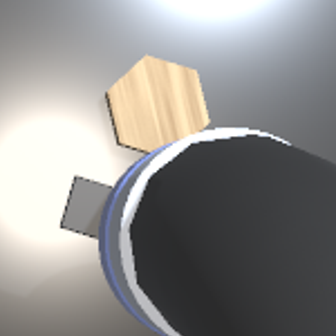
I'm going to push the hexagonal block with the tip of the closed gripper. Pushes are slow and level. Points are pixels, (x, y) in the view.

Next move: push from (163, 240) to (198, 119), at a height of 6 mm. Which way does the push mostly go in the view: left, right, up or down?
up

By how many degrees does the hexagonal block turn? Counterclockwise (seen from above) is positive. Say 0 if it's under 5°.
41
